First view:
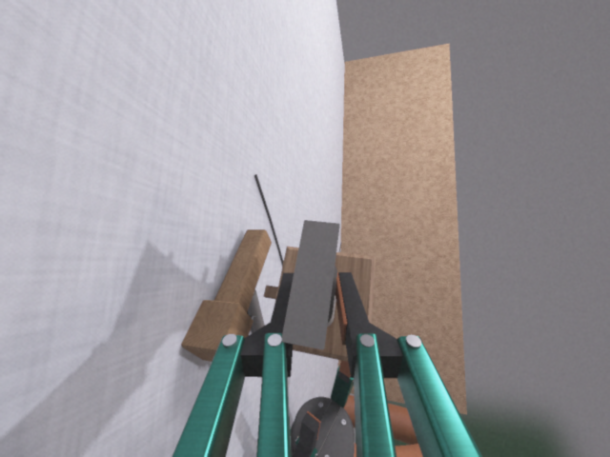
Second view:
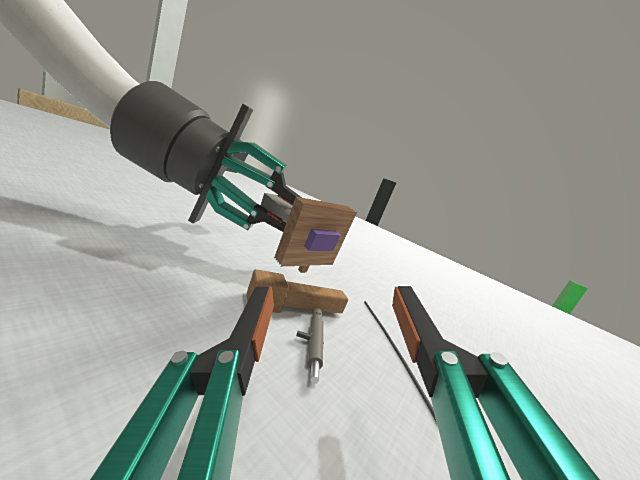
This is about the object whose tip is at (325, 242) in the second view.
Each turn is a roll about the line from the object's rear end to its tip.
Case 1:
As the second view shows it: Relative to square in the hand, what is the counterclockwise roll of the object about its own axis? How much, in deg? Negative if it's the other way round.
10

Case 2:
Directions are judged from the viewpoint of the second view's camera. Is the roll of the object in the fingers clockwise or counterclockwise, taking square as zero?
Counterclockwise
